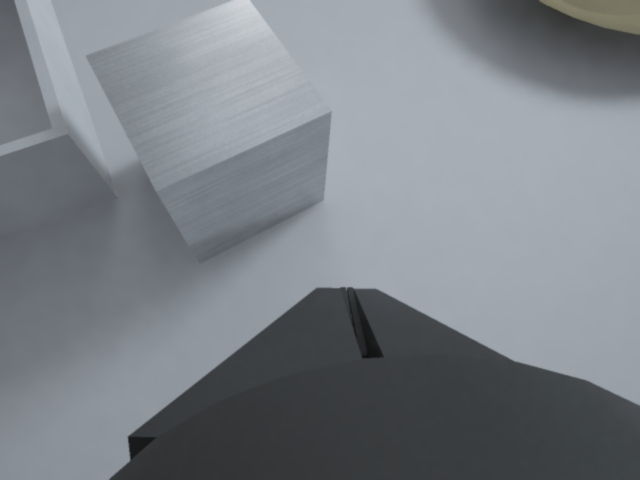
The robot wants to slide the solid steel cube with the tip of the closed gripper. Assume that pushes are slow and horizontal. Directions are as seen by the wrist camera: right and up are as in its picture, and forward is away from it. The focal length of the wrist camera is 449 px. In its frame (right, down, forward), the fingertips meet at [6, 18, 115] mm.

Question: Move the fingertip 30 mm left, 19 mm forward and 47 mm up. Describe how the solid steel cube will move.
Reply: It slides along with almost no turn.
